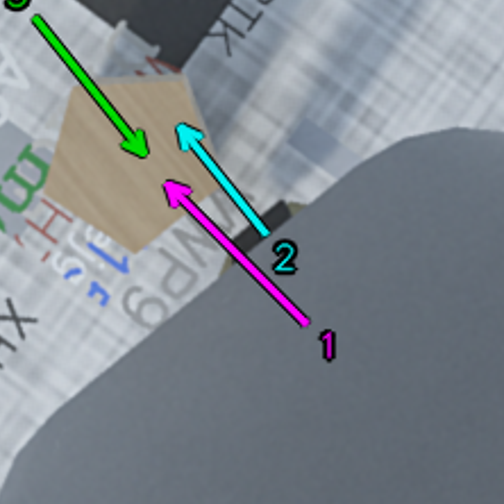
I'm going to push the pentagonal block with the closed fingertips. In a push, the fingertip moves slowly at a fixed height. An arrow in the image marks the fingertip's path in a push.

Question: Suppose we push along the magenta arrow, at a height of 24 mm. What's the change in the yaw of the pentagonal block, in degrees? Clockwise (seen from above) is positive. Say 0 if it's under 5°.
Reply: 0
